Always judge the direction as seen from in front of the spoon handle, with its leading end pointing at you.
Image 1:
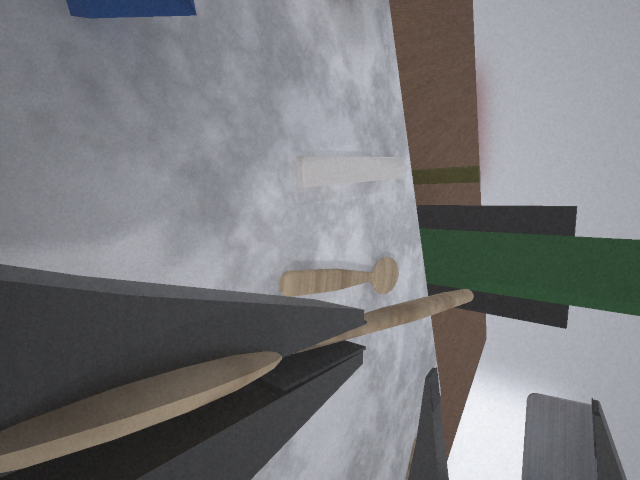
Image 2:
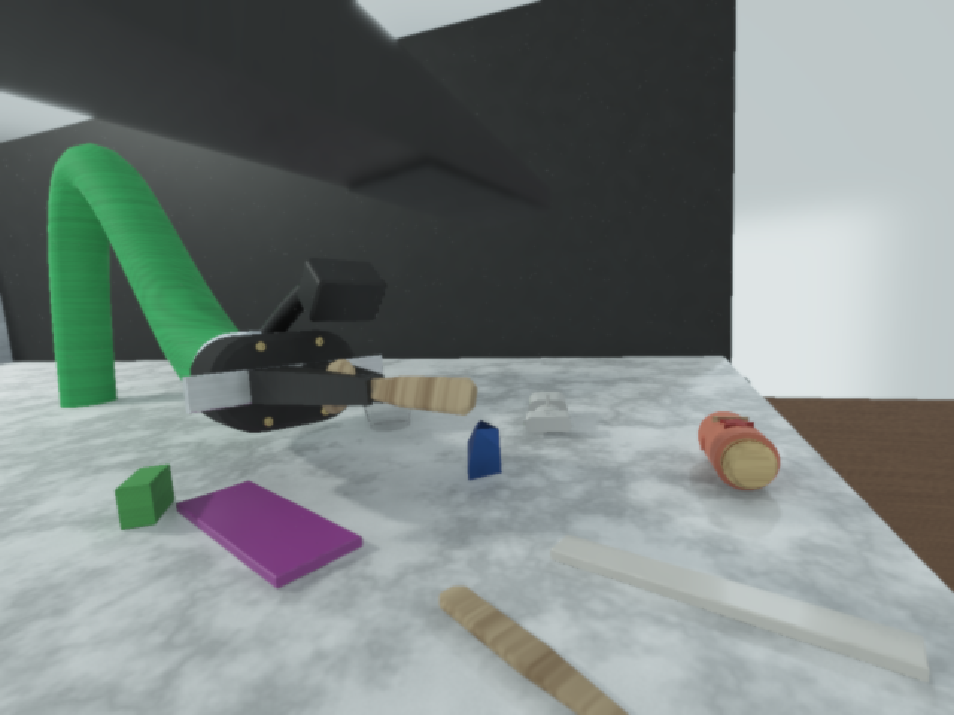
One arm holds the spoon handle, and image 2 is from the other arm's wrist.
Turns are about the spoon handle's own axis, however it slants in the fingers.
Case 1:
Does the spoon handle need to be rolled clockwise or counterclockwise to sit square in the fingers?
Counterclockwise
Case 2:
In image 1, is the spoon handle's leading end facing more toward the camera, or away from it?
Away
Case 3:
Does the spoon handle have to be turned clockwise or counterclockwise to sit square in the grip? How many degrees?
Counterclockwise, 18°
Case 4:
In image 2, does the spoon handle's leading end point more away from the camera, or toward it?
Toward
